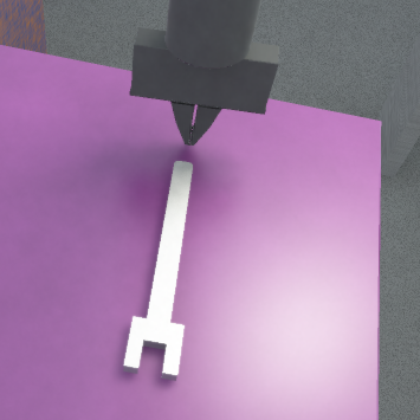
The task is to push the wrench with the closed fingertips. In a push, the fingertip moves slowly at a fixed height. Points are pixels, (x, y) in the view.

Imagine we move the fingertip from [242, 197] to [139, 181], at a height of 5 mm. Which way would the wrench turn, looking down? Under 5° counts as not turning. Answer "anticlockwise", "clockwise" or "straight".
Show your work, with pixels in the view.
In the view, it goes mostly left.
The center of mass is at [167, 265].
The push's line passes above the center of mass.
Pushing left, above the center of mass, turns it counterclockwise.
Answer: anticlockwise
